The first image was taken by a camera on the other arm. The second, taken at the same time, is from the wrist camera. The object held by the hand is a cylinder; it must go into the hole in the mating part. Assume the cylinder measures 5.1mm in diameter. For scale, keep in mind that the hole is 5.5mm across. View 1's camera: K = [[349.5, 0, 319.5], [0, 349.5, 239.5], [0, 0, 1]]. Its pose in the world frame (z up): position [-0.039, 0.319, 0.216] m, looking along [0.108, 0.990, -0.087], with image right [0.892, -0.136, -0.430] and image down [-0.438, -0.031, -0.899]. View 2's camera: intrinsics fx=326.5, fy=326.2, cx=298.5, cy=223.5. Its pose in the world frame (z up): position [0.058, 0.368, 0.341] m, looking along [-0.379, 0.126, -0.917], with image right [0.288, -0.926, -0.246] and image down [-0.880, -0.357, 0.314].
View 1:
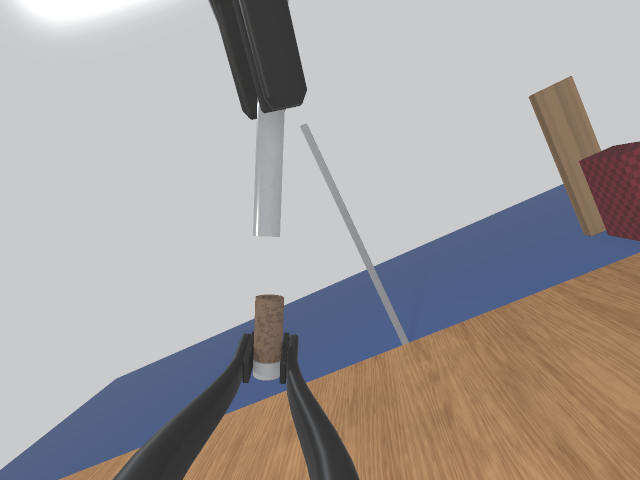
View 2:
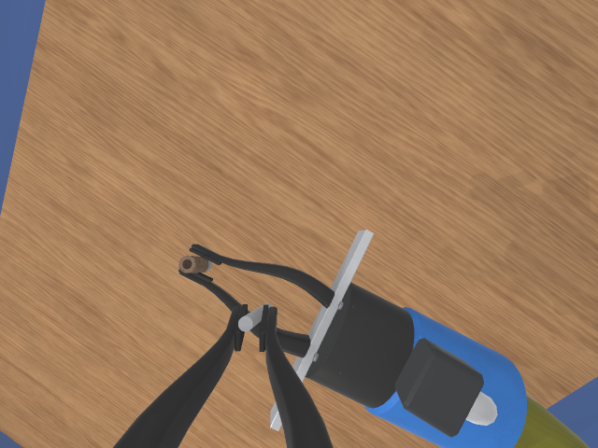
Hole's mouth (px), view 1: [269, 297]
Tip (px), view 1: [266, 236]
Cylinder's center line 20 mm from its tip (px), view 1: [270, 130]
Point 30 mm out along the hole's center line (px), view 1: [272, 210]
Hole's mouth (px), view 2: [187, 264]
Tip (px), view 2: [267, 308]
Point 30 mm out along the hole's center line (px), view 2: [160, 263]
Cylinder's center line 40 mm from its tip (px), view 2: [248, 322]
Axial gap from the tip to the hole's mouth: 22.3 mm
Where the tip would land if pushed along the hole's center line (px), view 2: [275, 303]
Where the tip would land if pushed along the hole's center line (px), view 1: [262, 352]
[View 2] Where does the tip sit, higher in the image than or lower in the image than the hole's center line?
Lower
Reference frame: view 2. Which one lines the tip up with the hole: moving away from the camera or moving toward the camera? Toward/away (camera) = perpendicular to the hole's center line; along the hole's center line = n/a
Away
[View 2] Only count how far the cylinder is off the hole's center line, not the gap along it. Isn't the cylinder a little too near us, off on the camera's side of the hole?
Yes
